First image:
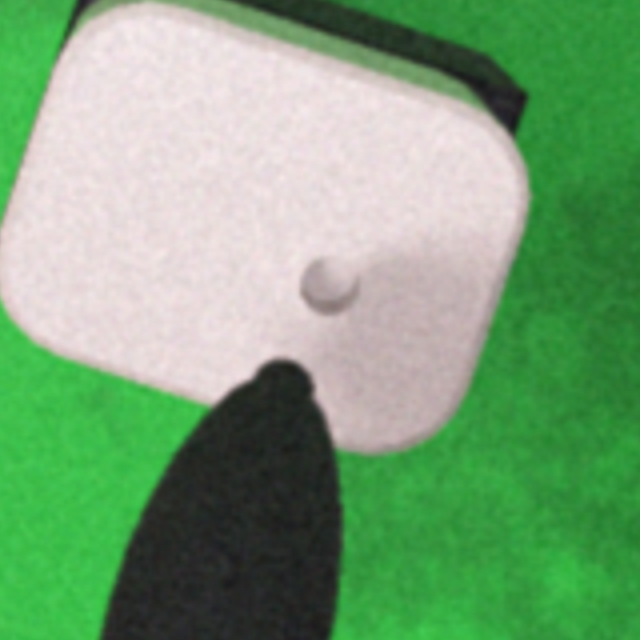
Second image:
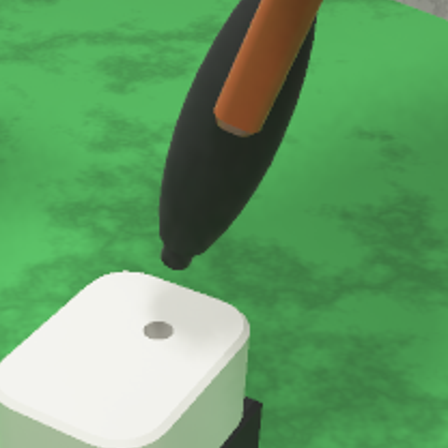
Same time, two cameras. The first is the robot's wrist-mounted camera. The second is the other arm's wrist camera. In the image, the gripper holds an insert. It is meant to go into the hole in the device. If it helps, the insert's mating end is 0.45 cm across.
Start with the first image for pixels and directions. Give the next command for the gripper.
Tilt the insert's rear end 11° right and 17° up in the image, pivoting on its tip. Shift the insert 4 mm right and 3 mm up in the image. Then guide it straight in.

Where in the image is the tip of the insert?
x=284, y=384

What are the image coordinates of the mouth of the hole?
x=329, y=285

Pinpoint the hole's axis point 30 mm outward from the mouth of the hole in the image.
x=356, y=393

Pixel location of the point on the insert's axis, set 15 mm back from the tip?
x=249, y=511

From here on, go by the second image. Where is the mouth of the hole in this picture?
x=158, y=330

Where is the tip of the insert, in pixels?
x=175, y=258

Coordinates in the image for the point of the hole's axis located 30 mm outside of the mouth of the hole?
x=161, y=157

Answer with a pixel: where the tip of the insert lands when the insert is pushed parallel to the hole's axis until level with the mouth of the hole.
x=172, y=350

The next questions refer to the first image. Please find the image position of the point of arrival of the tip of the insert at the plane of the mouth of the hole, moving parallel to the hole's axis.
x=276, y=325

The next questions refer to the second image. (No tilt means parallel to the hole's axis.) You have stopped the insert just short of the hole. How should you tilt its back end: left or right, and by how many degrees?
Left, 14°

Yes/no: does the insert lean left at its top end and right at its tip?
no
